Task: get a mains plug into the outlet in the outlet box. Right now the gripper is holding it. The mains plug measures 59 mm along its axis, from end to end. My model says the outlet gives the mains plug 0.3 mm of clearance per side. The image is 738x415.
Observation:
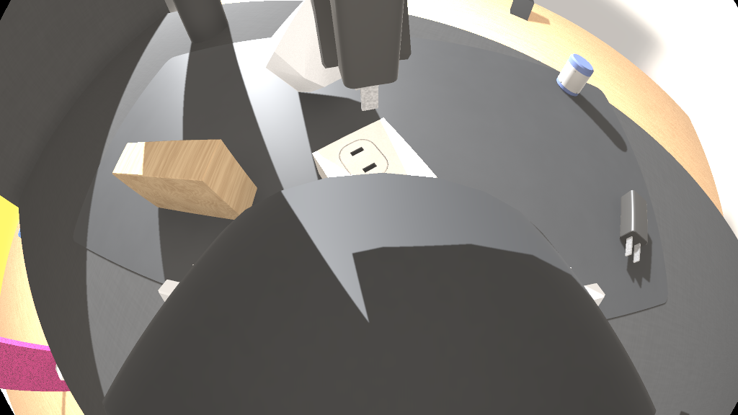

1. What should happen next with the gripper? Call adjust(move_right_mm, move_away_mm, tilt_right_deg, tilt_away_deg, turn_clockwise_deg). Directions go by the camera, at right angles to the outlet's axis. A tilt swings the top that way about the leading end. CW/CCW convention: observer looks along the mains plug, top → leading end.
adjust(-2.1, 0.5, 1, 0, -19)
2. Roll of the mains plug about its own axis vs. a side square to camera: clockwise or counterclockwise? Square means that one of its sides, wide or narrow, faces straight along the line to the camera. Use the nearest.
counterclockwise
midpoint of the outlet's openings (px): (363, 159)
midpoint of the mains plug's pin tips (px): (365, 98)
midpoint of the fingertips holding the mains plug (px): (365, 62)
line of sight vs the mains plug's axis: 48°
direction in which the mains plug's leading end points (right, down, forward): [0.01, 0.41, 0.91]
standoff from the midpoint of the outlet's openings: 44.2 mm
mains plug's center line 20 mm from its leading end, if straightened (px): (365, 57)
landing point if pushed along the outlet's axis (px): (367, 159)
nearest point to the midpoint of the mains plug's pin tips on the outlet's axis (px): (360, 97)
